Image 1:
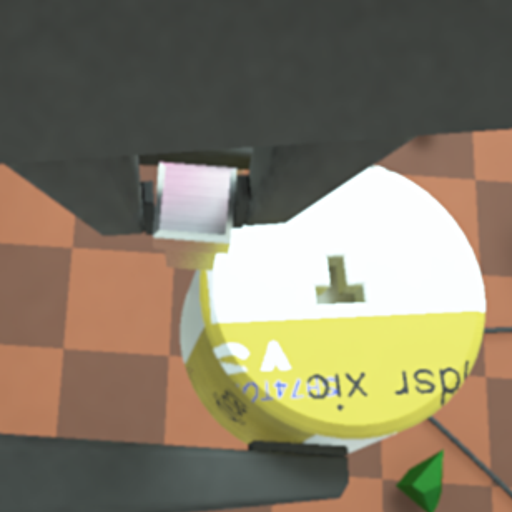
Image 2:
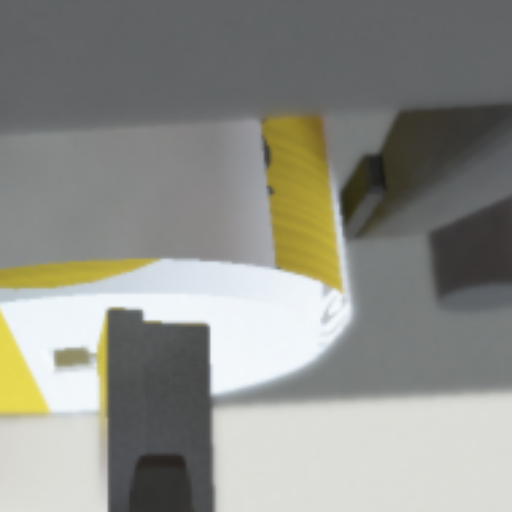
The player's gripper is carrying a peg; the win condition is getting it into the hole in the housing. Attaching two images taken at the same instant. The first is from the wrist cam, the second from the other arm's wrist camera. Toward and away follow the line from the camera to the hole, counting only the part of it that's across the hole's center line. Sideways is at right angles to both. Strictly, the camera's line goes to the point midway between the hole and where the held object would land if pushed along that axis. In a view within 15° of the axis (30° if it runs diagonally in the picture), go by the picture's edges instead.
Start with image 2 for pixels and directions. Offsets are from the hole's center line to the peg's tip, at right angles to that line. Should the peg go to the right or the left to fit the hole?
It should go to the left.
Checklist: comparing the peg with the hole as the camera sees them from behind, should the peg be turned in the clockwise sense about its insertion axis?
No
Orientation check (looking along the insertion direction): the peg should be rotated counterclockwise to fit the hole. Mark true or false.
True
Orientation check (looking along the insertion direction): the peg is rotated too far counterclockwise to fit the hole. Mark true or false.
False
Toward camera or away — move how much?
28.4 mm away from the camera.
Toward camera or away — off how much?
28.4 mm toward the camera.
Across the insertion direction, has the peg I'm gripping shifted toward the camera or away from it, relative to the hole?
It has shifted toward the camera.
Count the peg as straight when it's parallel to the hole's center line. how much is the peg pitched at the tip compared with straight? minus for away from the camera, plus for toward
-5°
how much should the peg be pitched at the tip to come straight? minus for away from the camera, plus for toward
+5°
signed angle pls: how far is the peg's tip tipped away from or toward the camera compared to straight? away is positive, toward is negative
+5°
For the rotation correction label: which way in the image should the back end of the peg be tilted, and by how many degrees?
Right, 4°
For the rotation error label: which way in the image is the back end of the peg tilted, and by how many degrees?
Left, 4°
